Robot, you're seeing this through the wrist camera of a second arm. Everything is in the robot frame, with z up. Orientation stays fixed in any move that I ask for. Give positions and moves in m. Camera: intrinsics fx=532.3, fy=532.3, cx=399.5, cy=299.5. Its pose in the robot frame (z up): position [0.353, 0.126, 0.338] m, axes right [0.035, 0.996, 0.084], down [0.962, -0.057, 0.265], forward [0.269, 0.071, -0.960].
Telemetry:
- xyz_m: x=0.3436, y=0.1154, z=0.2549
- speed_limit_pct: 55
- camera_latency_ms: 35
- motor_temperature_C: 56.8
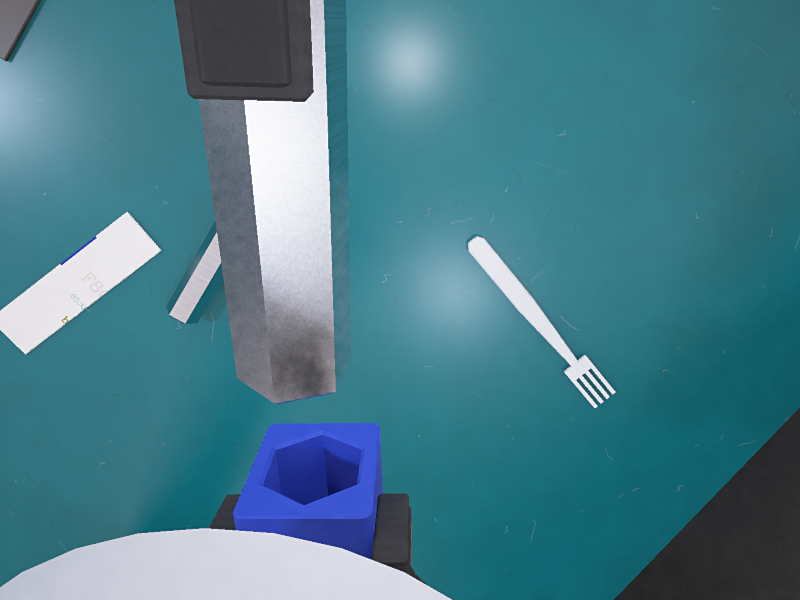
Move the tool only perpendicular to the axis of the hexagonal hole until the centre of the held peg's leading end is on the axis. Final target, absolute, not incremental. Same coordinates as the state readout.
x=0.3434, y=0.1167, z=0.2536
